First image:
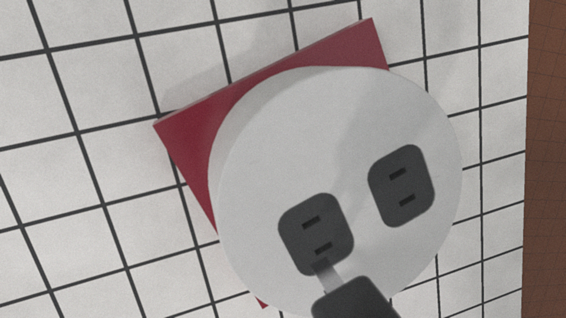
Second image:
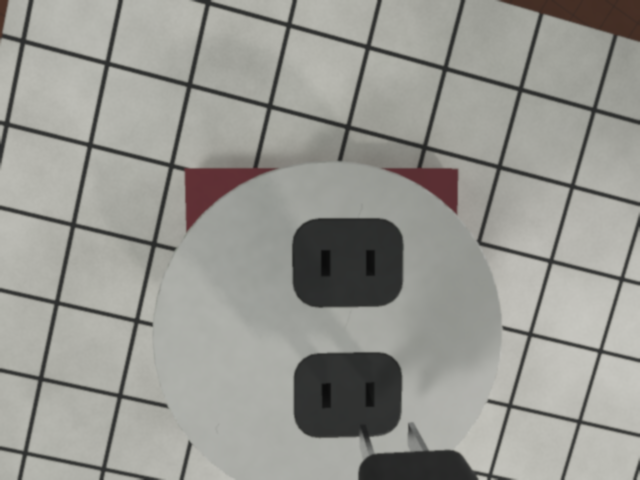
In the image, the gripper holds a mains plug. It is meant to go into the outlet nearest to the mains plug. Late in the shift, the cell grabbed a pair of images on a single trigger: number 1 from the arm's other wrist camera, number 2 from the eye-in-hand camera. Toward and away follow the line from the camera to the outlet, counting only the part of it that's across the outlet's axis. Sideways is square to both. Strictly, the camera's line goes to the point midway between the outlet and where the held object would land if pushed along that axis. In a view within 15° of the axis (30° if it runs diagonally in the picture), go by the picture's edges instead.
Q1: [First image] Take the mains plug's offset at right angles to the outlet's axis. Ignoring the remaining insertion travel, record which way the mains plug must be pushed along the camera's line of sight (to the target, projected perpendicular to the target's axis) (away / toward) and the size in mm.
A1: Toward, 7.9 mm
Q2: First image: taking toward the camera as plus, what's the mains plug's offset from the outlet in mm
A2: -7.9 mm
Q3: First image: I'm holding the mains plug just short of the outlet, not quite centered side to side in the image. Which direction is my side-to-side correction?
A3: Rightward.
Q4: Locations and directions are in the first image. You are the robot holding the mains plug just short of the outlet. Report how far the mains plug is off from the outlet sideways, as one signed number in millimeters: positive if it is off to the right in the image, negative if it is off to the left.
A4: -6.4 mm
